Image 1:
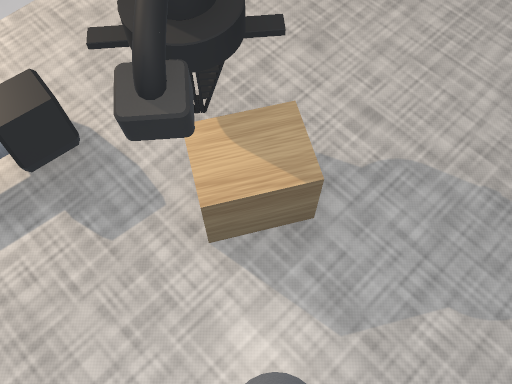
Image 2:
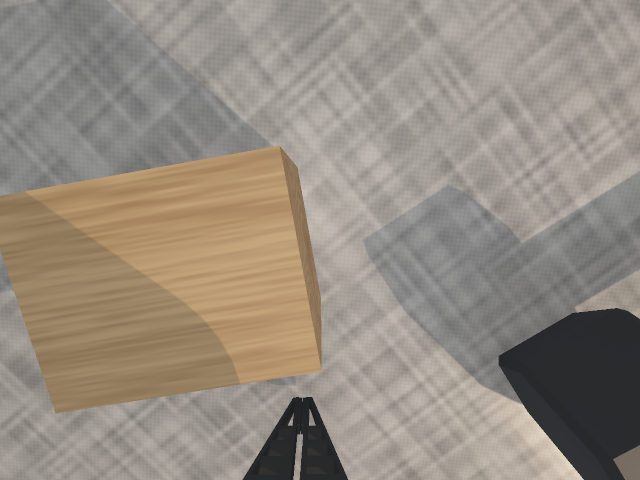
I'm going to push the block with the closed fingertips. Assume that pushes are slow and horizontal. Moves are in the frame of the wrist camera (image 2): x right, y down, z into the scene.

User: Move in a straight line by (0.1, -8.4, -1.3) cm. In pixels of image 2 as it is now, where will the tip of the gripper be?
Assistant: (302, 231)

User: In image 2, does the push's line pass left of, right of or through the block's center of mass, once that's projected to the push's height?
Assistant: Right of it

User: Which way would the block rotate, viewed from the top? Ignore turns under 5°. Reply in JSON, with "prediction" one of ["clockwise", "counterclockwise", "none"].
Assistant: {"prediction": "counterclockwise"}

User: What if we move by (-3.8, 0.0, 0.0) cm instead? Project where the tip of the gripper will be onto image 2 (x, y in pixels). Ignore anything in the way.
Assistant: (225, 401)
